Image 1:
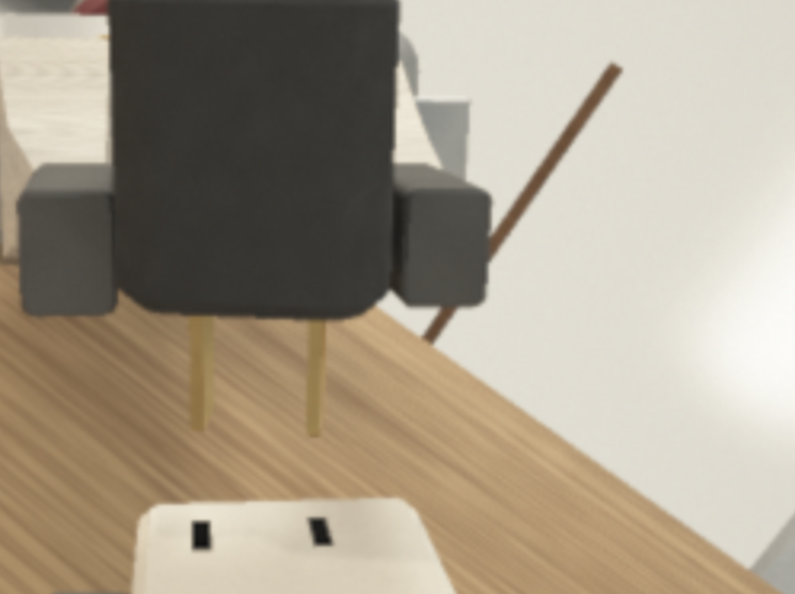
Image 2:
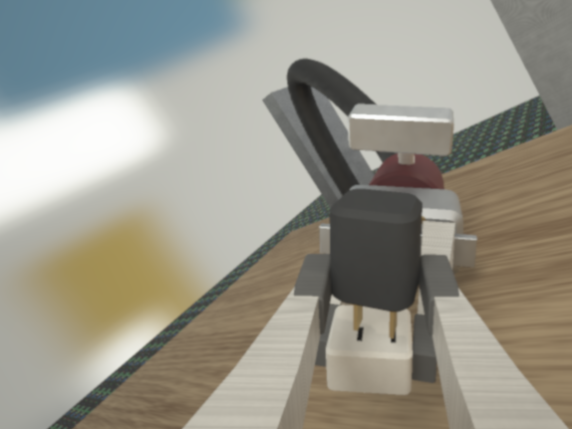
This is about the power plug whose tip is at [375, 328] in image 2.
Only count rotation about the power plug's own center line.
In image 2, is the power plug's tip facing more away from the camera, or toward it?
Away
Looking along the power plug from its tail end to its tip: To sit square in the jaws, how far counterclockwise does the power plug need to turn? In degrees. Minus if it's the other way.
14
